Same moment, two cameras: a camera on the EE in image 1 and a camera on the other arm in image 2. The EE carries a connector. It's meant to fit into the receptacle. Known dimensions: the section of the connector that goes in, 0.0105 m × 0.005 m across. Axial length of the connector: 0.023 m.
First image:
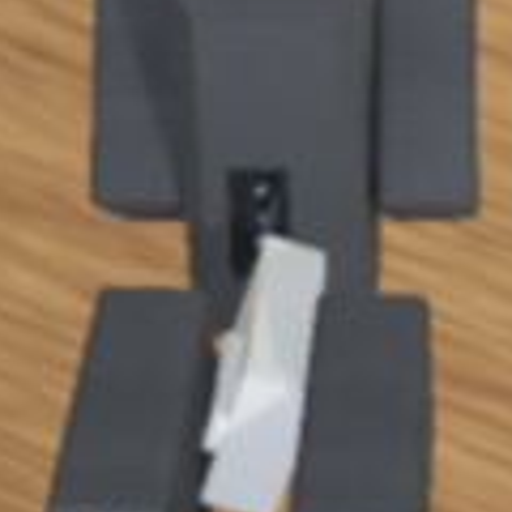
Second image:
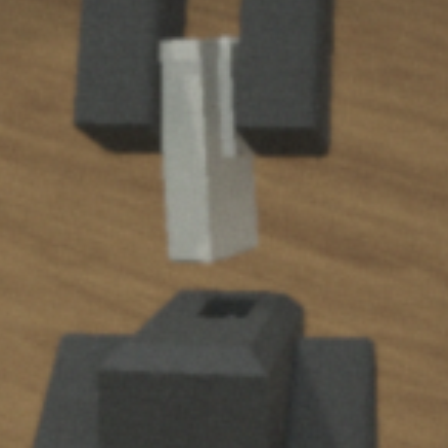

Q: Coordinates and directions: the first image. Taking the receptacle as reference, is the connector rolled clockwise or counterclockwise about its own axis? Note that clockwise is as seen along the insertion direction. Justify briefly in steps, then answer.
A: Across its tip, its midline runs from (249, 286) to (306, 303)
Matched to the receptacle, that would run from (248, 294) to (307, 294)
So it's rolled about 20° clockwise
Final answer: clockwise

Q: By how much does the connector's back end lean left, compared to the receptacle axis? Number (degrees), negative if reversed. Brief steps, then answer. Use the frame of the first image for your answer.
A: Tip at (277, 294)
20 mm back along its center line: (261, 427)
If it were straight, that would be at (245, 426)
The difference has a component of 15.3 px right
At about 13.34 px/mm, that's 15.3 / 13.34 = 1.1 mm
Its back end leans asin(1.1 / 20) = 3° that way, so its tip points left
Final answer: -3

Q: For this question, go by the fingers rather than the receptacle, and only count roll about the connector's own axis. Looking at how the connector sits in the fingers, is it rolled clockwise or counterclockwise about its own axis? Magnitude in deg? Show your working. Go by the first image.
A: Across its tip, its midline runs from (249, 286) to (306, 303)
Square in the fingers, that would run from (248, 294) to (307, 294)
So it's rolled about 20° clockwise
Final answer: 20° clockwise

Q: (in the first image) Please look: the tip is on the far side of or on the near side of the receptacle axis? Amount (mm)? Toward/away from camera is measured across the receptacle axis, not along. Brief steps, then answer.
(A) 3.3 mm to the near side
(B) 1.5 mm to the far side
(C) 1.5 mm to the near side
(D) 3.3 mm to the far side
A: The first image: tip at (277, 294), receptacle at (259, 225)
The second image: tip at (214, 255), receptacle at (227, 307)
Let g be the gap along the axis, d the offset away from the first image's camera, and s the offset to the right in the first image
s ≈ 3.0 mm
In the first image it looks 5.2 mm out along the axis: 0.49 g + 0.87 d - 0.02 s = 5.2
In the second image it looks 5.6 mm out along the axis: 0.98 g + 0.17 d + 0.08 s = 5.6
Solving: g = 4.9 mm, d = 3.3 mm
Final answer: D
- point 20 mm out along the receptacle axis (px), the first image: (225, 347)
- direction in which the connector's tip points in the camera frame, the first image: [-0.04, -0.35, 0.94]
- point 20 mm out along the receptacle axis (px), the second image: (228, 116)
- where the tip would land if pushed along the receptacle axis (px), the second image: (214, 300)
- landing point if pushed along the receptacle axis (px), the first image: (284, 266)

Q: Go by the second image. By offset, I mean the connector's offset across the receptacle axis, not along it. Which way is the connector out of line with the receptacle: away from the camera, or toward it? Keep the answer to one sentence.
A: It is out of line away from the camera.

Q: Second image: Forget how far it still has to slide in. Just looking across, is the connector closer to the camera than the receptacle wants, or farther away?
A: farther away
